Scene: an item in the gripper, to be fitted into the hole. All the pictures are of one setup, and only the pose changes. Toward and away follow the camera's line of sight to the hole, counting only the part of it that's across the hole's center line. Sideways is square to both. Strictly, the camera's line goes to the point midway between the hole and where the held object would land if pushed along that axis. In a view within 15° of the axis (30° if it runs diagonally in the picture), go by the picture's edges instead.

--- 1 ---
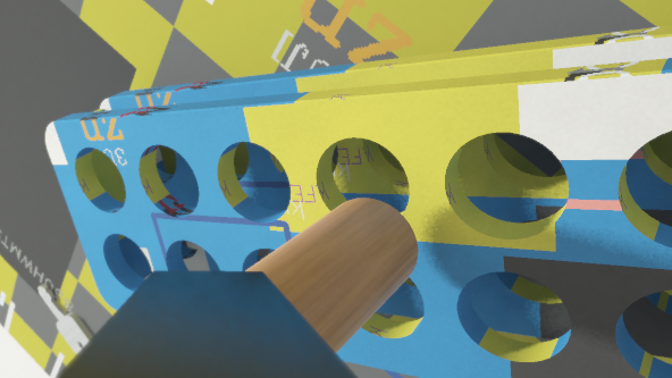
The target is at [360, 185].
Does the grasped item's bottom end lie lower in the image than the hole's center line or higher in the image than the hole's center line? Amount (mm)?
10 mm lower

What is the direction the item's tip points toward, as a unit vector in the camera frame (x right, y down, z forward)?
[0.61, -0.37, 0.70]

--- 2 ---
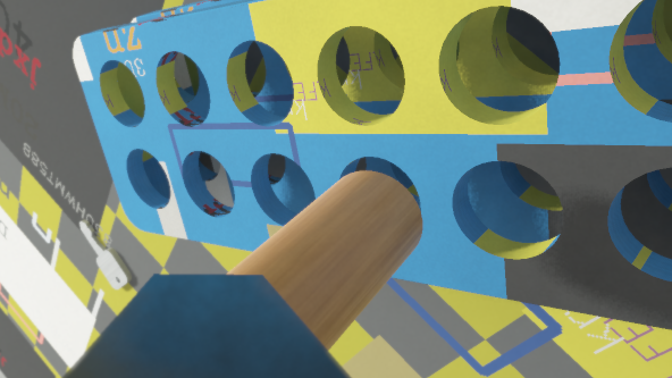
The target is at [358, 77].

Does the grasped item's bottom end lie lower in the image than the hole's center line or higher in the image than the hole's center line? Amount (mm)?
26 mm lower

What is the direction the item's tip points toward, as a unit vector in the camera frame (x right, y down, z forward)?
[0.61, -0.46, 0.65]

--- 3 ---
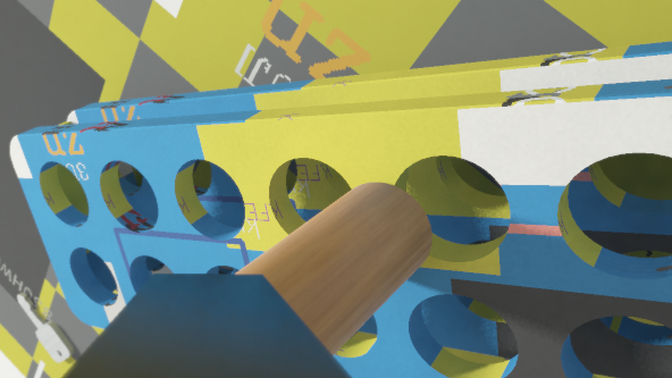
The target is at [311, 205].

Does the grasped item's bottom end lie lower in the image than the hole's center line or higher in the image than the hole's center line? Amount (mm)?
14 mm lower

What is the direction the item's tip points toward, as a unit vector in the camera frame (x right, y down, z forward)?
[0.65, -0.42, 0.64]

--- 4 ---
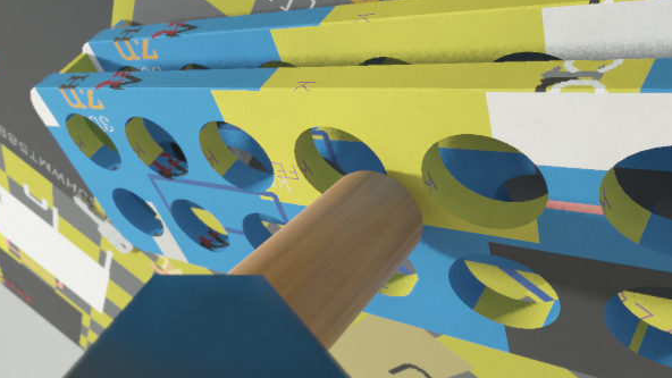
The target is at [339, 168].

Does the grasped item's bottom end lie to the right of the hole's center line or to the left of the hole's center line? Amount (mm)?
11 mm right

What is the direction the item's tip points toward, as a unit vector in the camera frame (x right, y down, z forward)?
[0.61, -0.46, 0.65]

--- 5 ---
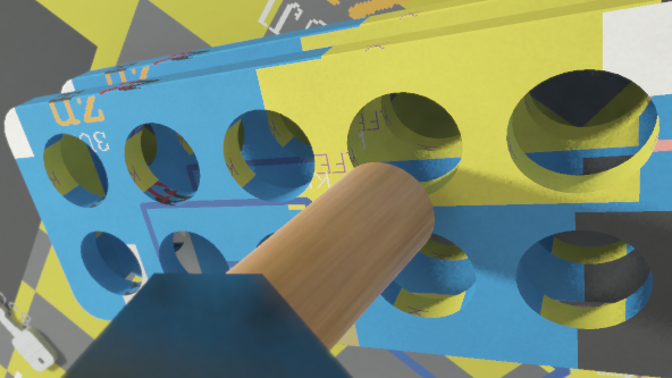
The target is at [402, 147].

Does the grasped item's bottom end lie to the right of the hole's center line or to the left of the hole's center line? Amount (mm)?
0 mm

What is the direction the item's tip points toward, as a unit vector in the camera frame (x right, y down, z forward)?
[0.64, -0.48, 0.60]

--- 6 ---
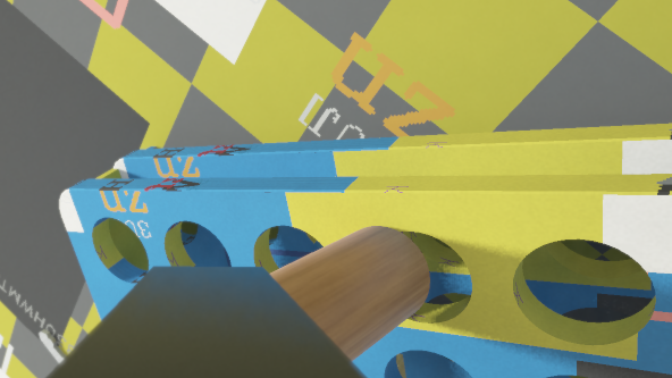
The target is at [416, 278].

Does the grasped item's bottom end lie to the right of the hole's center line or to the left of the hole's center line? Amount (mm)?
6 mm left

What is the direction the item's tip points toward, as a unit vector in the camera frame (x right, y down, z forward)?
[0.66, -0.26, 0.70]

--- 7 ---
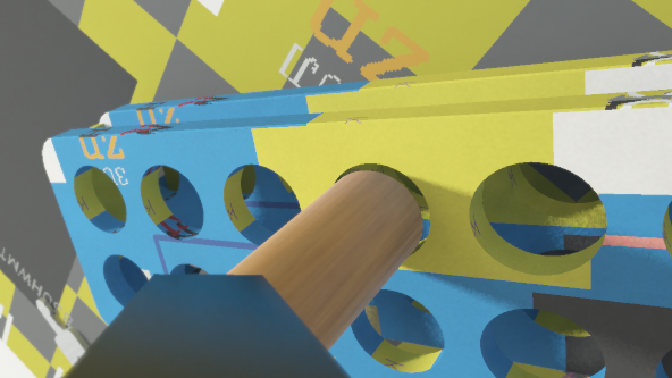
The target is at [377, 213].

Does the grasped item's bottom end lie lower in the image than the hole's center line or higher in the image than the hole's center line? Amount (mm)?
0 mm

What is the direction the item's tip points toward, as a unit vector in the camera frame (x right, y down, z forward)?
[0.61, -0.46, 0.65]

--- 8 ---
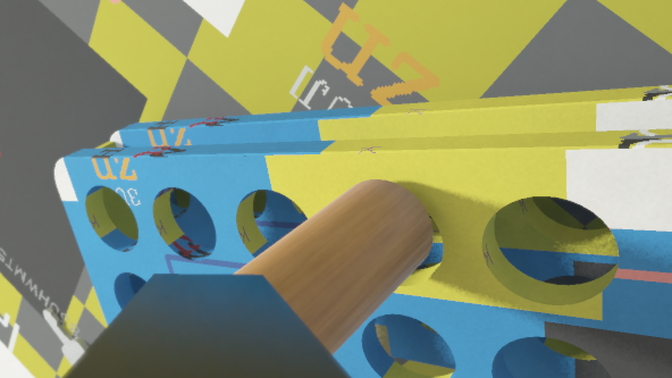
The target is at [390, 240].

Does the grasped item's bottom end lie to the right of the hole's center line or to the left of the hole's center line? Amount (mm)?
3 mm left

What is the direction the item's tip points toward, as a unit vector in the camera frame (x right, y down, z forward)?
[0.65, -0.43, 0.63]
